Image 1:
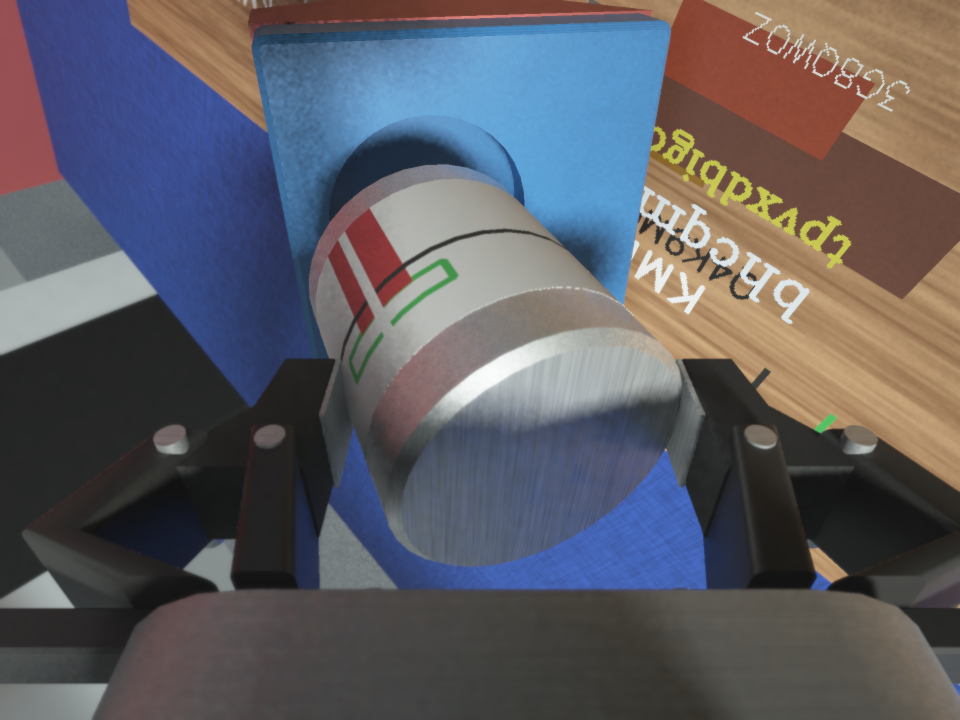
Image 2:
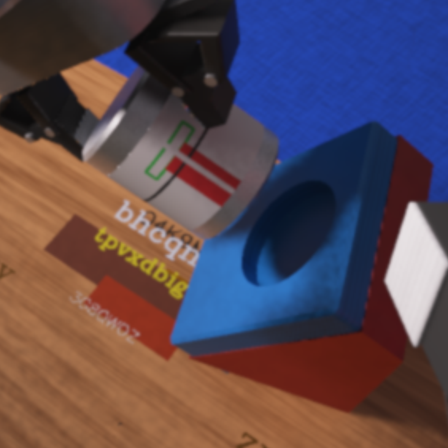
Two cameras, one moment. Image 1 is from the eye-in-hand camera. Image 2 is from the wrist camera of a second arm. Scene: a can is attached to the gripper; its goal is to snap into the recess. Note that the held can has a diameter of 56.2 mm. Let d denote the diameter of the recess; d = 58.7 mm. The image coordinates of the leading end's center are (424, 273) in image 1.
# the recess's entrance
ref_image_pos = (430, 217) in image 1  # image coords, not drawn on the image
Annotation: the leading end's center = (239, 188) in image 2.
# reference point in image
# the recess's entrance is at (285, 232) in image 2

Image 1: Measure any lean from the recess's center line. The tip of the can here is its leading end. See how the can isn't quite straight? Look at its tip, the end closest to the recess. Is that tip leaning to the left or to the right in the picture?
Left
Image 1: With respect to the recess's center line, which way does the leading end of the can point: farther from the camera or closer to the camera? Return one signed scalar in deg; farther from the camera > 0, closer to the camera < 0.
-6
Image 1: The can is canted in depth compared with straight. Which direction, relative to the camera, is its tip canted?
Toward the camera
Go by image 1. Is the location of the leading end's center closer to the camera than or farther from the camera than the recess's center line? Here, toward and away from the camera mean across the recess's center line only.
closer
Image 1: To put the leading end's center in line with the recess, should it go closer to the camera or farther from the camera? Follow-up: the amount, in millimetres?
5 mm farther
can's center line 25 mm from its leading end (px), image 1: (461, 331)
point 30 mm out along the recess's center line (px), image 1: (452, 264)
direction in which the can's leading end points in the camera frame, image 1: [-0.39, -0.61, 0.69]
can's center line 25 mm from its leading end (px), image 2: (194, 156)
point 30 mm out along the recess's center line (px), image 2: (239, 197)
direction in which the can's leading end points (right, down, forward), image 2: [0.82, 0.54, 0.18]
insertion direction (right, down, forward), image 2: [0.78, 0.54, 0.33]
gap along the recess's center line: 37 mm
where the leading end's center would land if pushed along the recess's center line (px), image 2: (298, 232)
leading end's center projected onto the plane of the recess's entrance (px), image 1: (400, 212)
